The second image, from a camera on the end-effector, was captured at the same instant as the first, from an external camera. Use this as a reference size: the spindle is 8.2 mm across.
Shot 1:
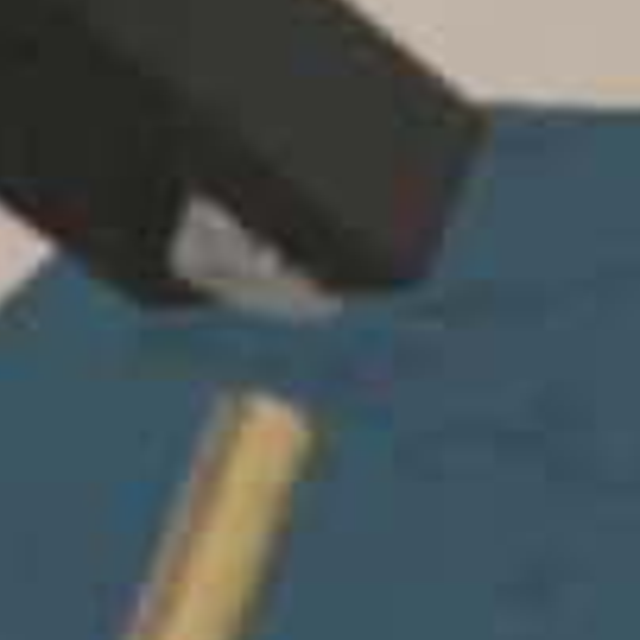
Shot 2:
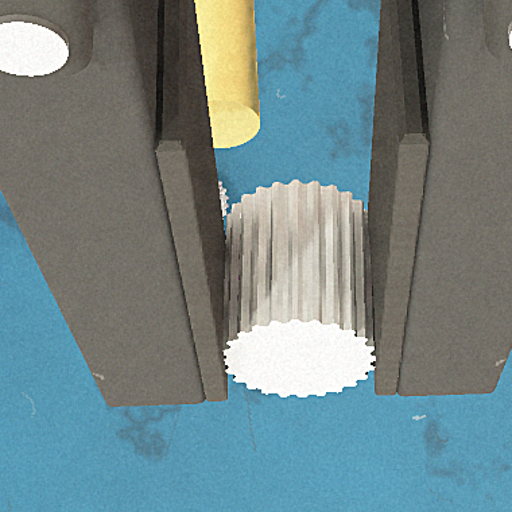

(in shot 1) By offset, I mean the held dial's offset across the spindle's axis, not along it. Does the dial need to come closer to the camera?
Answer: Yes.
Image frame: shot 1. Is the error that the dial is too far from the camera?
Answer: Yes
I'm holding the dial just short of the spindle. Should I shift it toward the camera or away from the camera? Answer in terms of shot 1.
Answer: I should shift it toward the camera.
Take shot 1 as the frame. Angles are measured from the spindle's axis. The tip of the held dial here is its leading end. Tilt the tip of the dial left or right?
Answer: Left
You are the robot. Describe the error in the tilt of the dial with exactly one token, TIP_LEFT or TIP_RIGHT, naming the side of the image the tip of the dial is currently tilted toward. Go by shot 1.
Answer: TIP_RIGHT
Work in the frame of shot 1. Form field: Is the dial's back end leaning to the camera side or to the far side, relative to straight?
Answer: The back end leans 5.5° to the camera side.
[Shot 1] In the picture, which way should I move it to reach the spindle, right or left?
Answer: right
